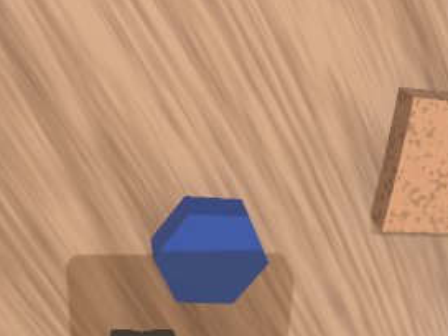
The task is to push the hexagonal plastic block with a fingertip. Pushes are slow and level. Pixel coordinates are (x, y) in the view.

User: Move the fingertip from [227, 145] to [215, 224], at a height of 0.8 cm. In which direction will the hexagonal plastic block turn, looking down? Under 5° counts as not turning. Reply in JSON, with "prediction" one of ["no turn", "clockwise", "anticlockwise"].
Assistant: {"prediction": "no turn"}
